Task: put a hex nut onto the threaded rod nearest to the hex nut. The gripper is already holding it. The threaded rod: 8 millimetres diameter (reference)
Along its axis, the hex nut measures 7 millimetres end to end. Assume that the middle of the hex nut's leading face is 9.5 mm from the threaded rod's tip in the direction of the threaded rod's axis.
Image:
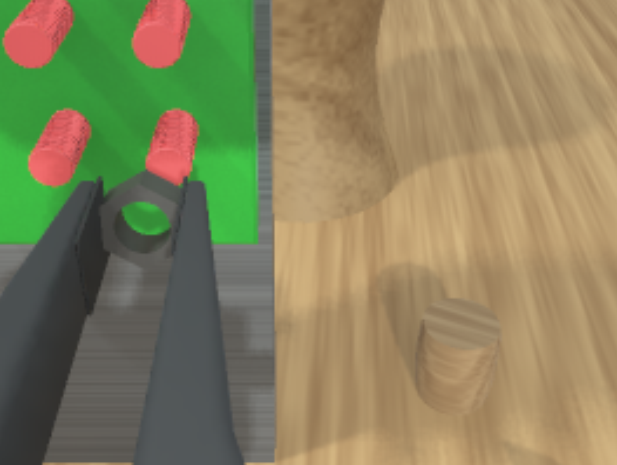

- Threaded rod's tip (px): (167, 168)
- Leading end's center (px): (149, 210)
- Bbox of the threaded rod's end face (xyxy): [145, 148, 190, 186]
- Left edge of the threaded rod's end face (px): (146, 162)
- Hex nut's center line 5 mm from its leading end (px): (144, 223)
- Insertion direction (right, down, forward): [0.00, -0.54, 0.84]
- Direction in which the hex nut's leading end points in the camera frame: [0.01, -0.38, 0.92]
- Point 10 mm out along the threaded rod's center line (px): (160, 199)
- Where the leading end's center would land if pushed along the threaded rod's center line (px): (157, 180)
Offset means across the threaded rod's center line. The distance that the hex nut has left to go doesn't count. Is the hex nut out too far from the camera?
Yes
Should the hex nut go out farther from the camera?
No
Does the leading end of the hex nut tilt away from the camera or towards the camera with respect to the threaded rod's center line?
Away
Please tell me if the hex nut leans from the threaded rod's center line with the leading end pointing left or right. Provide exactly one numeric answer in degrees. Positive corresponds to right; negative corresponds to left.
+3
